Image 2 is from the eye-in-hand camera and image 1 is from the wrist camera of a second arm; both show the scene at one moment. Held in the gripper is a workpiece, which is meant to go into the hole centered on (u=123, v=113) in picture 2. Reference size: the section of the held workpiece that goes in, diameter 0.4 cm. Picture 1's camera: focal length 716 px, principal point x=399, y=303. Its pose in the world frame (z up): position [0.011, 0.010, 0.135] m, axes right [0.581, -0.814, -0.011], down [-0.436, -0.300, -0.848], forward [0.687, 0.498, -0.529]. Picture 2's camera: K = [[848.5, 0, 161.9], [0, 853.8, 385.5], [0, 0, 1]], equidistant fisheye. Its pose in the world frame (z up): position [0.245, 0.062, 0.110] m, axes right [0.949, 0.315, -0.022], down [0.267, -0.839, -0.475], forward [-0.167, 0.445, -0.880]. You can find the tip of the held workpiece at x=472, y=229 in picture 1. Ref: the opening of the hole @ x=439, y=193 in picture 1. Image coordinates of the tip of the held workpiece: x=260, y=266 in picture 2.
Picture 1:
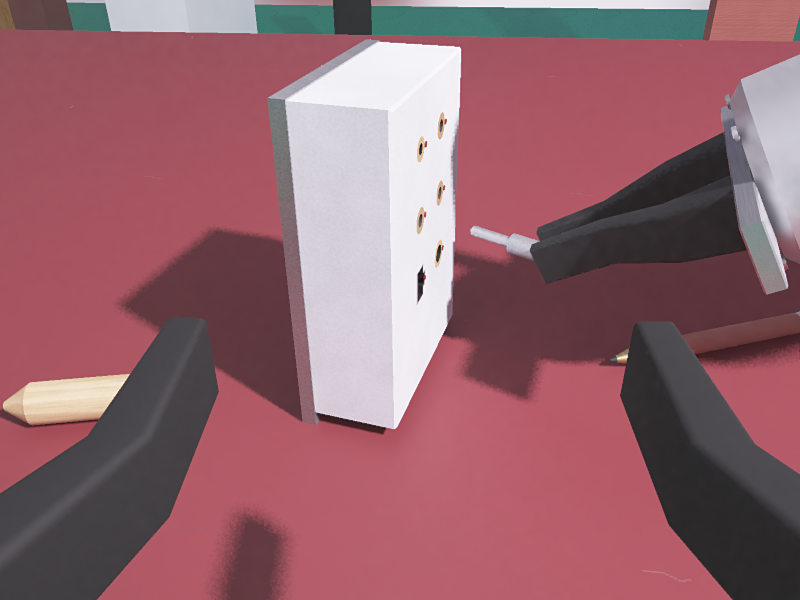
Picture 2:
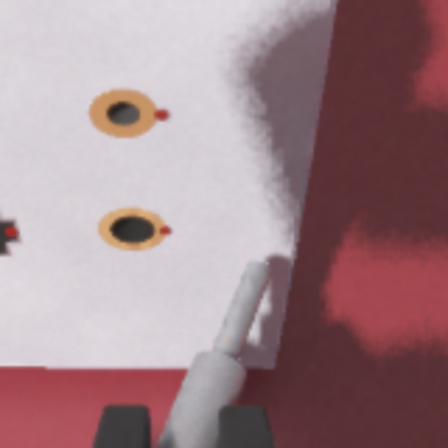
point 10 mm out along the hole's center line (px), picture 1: x=466, y=196
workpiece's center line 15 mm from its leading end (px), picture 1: x=505, y=240
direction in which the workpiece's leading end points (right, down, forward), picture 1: [-0.78, -0.33, 0.52]
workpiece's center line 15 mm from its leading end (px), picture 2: x=227, y=349
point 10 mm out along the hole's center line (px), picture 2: x=119, y=168
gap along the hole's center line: 0.84 cm
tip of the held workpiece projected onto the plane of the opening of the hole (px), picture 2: x=257, y=222
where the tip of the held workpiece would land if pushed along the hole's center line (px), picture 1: x=451, y=227
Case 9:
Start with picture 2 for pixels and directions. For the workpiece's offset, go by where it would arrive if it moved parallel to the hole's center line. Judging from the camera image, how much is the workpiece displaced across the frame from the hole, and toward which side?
18.9 mm toward the right
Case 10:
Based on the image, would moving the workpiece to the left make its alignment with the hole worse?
No
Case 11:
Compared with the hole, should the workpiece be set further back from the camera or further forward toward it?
Further forward
